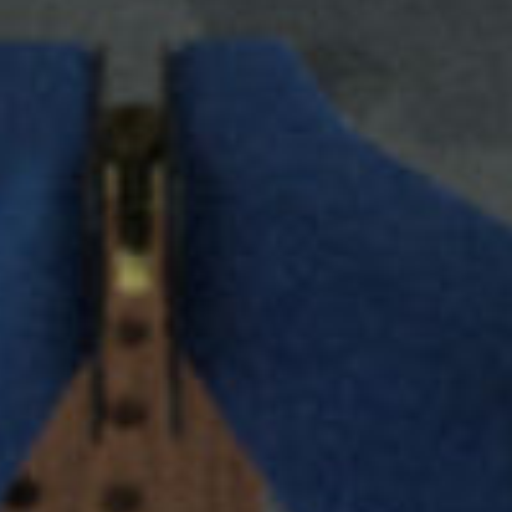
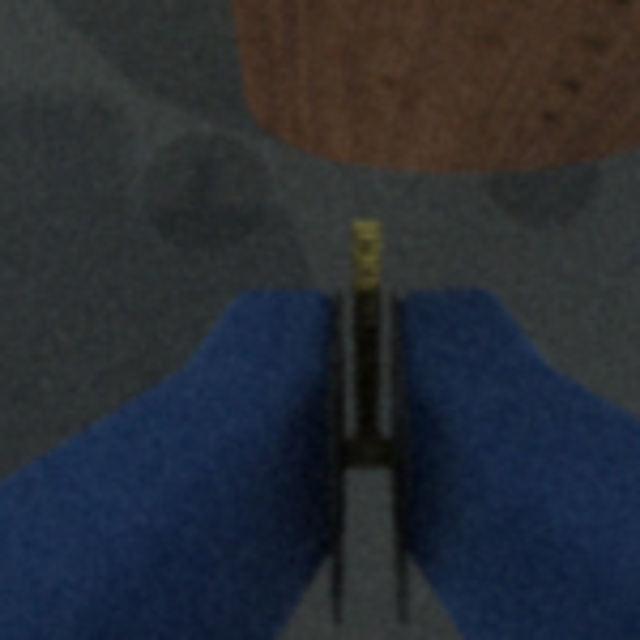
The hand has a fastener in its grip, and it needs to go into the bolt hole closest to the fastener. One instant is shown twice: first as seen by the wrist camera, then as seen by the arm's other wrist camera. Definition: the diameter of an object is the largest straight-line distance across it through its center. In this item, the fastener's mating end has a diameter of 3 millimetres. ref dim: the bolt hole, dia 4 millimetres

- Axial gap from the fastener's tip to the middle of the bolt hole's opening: 0.0112 m
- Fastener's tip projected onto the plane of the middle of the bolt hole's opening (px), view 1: (135, 334)

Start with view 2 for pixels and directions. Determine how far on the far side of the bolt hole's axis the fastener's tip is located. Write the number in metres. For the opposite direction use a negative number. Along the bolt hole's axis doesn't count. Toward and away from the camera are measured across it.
-0.0005
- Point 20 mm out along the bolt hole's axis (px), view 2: (370, 315)
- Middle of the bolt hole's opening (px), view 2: (370, 118)
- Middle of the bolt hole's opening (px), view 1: (130, 329)
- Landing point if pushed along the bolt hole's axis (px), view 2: (365, 116)
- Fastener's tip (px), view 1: (134, 279)

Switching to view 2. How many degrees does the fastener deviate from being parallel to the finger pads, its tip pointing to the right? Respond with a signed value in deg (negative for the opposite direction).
0.0

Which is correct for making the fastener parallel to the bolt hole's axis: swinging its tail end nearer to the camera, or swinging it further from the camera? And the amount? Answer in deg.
Nearer, 0.3°
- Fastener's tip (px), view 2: (366, 224)
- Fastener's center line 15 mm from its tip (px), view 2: (367, 379)
